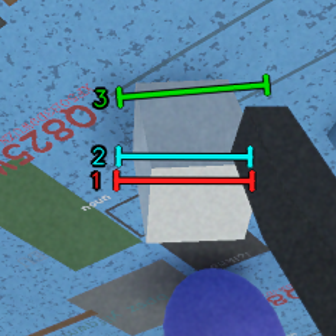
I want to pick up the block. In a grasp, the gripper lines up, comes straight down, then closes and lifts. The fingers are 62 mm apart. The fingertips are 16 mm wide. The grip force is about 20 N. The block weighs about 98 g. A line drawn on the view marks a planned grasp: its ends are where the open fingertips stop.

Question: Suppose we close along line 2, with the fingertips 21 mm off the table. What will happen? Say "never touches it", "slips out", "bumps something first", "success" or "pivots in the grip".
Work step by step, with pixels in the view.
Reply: Open fingertips: (118, 156) and (250, 157)
Way in: clear.
The fingers overlap it by 25 mm from their tips.
Width at the pads: 44 mm
Once gripped, the pads press on it head-on.
Weight: about 98 g
Center of mass: (188, 159), 1 mm horizontally from the middle of where it's gripped
The pads can hold that.
Answer: success
